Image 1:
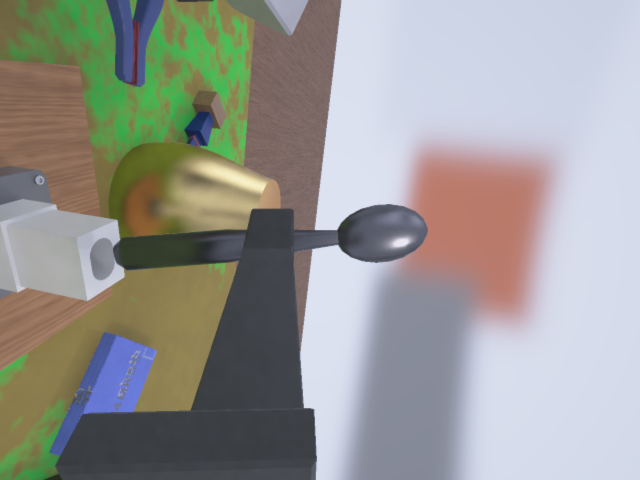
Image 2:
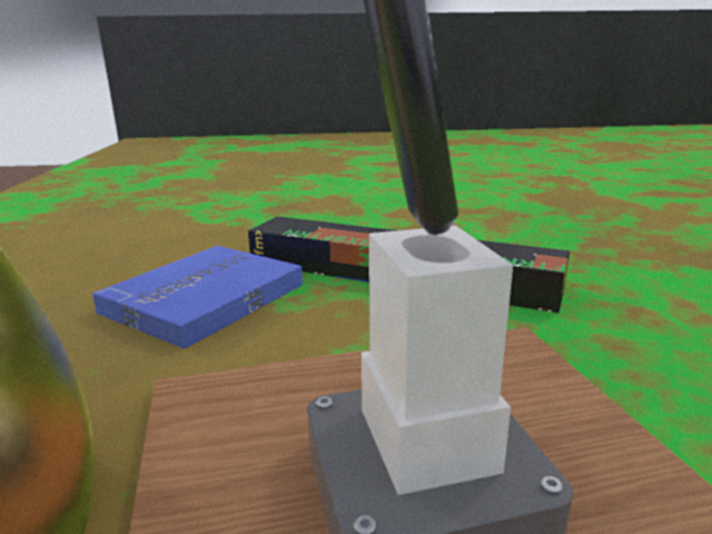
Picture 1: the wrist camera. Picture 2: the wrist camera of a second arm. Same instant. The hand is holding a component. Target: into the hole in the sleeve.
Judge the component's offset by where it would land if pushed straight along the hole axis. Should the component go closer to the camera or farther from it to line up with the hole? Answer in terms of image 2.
Farther
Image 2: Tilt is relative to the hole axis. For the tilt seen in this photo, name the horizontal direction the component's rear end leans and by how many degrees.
Left, 11°
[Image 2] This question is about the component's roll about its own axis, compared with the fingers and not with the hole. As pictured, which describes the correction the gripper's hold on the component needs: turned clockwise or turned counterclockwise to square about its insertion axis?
It needs to be turned counterclockwise.
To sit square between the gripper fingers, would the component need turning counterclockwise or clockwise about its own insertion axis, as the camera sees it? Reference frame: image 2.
Counterclockwise
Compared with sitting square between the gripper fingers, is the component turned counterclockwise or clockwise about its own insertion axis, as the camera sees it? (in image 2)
Clockwise
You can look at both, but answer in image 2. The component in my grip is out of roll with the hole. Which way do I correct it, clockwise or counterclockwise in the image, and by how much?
Counterclockwise, by 3°.
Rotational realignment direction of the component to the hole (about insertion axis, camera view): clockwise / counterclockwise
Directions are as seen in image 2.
counterclockwise
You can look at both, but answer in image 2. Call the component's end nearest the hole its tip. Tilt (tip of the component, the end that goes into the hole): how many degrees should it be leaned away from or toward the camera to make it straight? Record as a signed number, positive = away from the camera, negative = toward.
-14°
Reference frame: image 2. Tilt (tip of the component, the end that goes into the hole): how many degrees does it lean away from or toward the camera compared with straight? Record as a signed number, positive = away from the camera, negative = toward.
14°
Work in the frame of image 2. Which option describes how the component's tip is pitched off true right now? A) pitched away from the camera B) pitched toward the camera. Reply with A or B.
A
